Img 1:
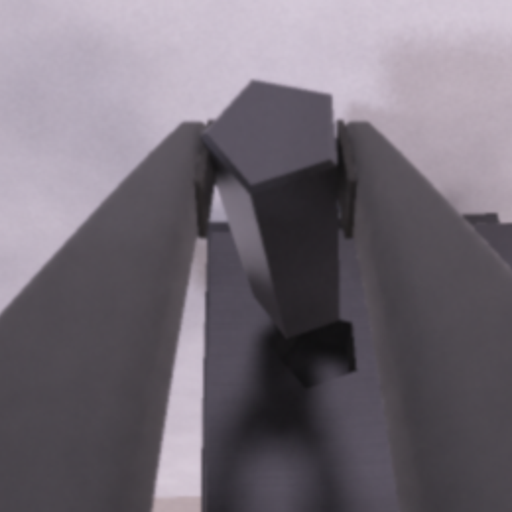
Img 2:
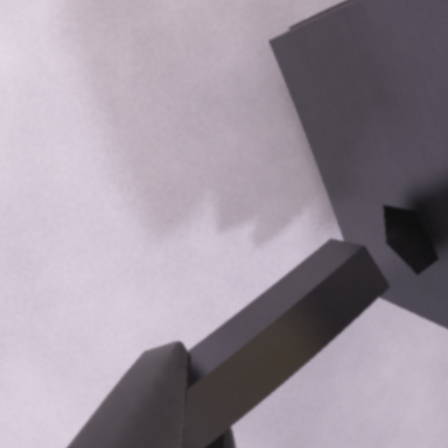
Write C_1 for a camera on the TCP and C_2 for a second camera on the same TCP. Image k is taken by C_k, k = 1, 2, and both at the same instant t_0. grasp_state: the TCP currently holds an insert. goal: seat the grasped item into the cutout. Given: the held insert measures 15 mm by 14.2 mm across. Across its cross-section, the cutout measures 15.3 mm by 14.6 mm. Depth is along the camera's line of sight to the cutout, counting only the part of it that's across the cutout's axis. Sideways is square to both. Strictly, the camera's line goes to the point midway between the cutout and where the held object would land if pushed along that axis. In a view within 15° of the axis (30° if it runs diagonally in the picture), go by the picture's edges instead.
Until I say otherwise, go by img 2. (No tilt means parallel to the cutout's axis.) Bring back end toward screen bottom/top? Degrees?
Toward screen top, 8.1°

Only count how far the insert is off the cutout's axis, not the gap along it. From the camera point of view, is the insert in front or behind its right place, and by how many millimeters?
Behind, 6.7 mm

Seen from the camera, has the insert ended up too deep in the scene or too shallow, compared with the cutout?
Too deep

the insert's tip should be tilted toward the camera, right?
yes

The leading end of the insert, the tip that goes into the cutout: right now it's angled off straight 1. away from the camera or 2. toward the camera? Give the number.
1

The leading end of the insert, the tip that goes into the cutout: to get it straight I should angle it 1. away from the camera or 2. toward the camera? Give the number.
2
